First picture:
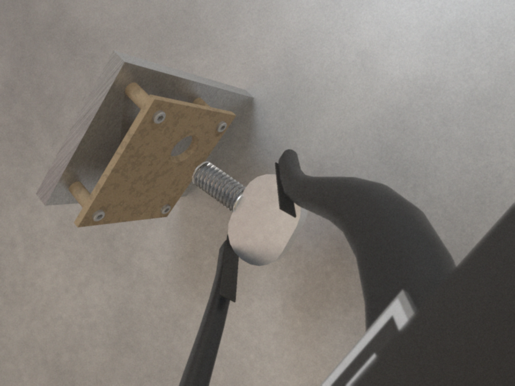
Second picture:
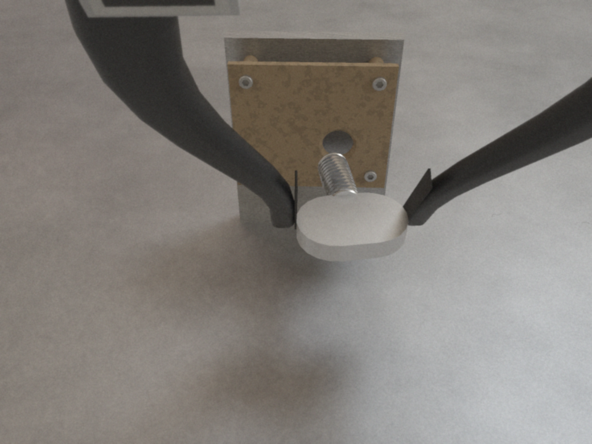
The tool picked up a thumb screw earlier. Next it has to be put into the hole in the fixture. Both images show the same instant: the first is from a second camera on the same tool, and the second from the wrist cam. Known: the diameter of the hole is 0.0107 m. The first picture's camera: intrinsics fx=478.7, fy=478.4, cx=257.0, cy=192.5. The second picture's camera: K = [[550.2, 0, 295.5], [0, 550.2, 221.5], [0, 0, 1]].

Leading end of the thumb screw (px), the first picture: (201, 172)
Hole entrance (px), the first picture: (184, 149)
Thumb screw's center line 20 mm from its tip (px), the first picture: (242, 202)
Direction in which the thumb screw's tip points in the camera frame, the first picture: [-0.76, -0.53, 0.39]
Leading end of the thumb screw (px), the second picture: (332, 164)
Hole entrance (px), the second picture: (337, 145)
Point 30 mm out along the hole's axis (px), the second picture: (339, 198)
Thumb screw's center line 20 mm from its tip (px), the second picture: (344, 202)
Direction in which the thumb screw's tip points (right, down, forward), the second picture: [-0.13, -0.64, 0.76]
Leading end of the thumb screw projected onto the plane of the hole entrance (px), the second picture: (331, 147)
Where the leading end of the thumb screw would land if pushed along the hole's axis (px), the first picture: (182, 153)

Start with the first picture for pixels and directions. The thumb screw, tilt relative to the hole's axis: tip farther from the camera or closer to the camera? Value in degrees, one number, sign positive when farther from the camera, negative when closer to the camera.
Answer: 3

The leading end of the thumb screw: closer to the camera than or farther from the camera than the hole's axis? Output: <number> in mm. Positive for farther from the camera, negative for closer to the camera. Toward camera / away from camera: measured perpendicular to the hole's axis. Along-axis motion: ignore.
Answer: 1.4

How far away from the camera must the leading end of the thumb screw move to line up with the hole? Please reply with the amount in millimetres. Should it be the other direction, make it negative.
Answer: -1.4

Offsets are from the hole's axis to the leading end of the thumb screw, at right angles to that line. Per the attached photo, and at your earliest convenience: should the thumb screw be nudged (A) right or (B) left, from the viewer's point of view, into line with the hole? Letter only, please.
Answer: A

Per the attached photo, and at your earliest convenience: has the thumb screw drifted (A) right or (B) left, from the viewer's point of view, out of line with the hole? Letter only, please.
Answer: B

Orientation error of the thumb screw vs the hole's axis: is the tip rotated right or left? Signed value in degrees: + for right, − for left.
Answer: -9

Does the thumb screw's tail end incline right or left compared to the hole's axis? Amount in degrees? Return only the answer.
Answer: 9 degrees right
